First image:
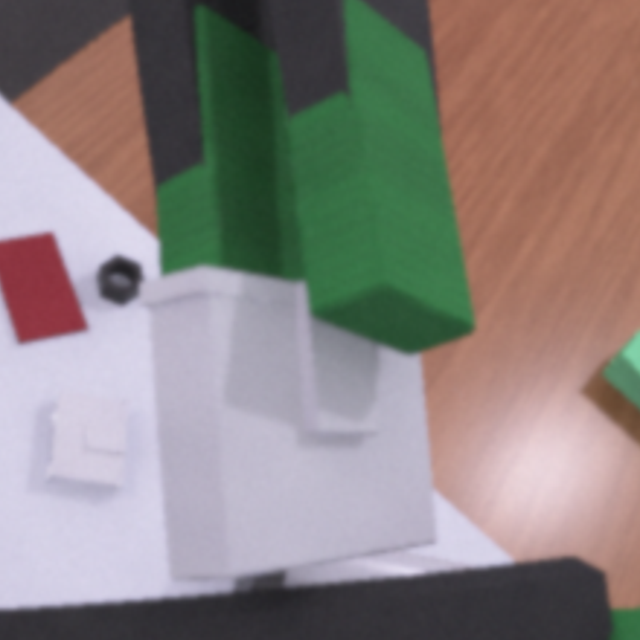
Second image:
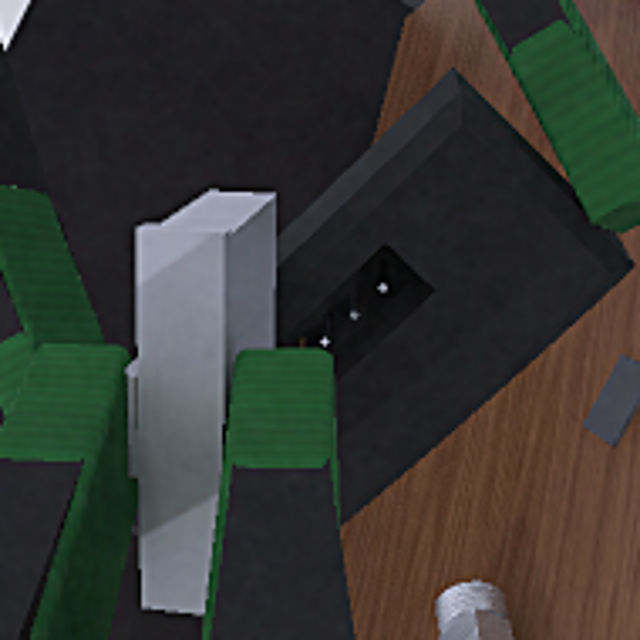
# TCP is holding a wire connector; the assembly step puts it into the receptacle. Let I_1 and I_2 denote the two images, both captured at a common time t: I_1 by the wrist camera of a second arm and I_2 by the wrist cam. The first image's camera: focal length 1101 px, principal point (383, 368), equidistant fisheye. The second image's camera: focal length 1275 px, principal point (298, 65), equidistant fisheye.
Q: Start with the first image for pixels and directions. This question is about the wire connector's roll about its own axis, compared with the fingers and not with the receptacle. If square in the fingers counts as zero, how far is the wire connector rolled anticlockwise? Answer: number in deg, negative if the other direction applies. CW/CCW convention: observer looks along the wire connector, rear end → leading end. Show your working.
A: Across its leading end, its midline runs from (289, 562) to (348, 559)
Square in the fingers, that would run from (289, 562) to (349, 559)
So it's rolled about 1° clockwise
Answer: -1
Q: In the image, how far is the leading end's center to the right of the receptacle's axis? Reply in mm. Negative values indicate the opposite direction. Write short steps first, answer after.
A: Leading end at (318, 561), receptacle at (297, 590)
Gap along the axis ≈ 2.1 mm
Pushed straight in, it lands at (321, 583)
Its miss has a component of 24.5 px to the right
Scale that way ≈ 10.7 px/mm
Offset = 24.5 / 10.7 = 2.3 mm
Answer: 2.3
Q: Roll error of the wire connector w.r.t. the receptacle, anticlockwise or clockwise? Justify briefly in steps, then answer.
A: Across its leading end, its midline runs from (289, 562) to (348, 559)
Matched to the receptacle, that would run from (312, 559) to (325, 562)
So it's rolled about 44° anticlockwise
Answer: Anticlockwise
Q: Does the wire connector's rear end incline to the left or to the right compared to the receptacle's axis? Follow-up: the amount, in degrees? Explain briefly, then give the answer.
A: Leading end at (318, 561)
20 mm back along its center line: (299, 344)
If it were straight, that would be at (295, 351)
The difference has a component of 3.9 px to the right
At about 10.69 px/mm, that's 3.9 / 10.69 = 0.4 mm
Its rear end leans asin(0.4 / 20) = 1° that way, so its leading end points to the left
Answer: Right, 1 degree
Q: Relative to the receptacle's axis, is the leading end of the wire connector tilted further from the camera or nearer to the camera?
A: Further
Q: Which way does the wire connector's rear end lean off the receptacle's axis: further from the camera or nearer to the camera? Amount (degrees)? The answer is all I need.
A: Nearer, 8 degrees
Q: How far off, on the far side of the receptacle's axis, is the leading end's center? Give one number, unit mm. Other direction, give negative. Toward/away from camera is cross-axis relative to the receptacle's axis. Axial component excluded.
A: -5.8
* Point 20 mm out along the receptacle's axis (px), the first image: (276, 389)
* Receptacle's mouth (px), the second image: (295, 373)
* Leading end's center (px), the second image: (241, 350)
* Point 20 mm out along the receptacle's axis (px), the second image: (280, 462)
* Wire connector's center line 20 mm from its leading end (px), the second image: (193, 414)
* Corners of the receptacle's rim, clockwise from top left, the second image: (162, 448), (385, 242), (436, 291), (212, 491)
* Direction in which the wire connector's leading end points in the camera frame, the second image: [0.16, -0.06, 0.98]
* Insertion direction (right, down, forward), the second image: [0.06, -0.17, 0.98]
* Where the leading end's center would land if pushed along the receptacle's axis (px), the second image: (244, 342)
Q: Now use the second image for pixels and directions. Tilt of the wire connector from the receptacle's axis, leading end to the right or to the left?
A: Right
